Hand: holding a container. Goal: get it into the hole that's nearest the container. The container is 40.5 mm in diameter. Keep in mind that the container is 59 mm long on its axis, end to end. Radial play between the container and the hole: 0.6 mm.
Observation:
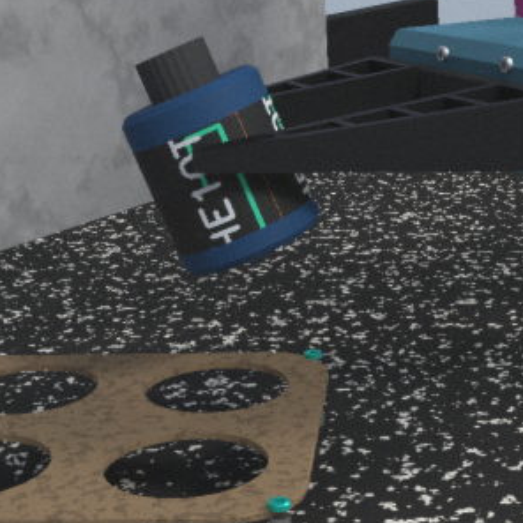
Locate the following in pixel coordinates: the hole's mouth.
(216, 386)
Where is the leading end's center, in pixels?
(255, 247)
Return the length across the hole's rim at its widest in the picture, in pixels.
145 px
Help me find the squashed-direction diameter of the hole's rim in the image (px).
50 px
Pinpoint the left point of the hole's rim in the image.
(143, 390)
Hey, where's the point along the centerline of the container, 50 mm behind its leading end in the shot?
(182, 81)
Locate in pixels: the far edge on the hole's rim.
(216, 362)
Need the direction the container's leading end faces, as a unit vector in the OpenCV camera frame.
[0.40, 0.91, 0.10]
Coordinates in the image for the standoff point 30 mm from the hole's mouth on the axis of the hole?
(210, 285)
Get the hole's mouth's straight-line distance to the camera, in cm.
43.7 cm
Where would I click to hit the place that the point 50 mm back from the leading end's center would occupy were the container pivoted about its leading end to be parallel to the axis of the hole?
(246, 67)
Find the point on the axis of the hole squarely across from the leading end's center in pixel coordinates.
(208, 241)
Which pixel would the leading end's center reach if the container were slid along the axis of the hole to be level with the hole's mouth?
(262, 394)
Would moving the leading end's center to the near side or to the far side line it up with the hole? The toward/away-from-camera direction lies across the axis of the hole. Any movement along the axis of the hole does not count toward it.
Far side
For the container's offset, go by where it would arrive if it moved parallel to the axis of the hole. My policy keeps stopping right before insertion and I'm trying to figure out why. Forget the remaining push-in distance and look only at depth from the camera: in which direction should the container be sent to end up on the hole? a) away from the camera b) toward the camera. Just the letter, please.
a
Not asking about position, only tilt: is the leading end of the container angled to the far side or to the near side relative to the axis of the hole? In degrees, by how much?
Near side, 5°
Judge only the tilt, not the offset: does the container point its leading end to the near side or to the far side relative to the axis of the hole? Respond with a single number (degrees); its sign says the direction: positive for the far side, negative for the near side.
-5
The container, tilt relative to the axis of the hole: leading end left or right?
Right
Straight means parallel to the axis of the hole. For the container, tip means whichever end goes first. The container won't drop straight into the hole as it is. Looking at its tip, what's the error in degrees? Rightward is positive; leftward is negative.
+21°
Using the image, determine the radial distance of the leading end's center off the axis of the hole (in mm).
16 mm
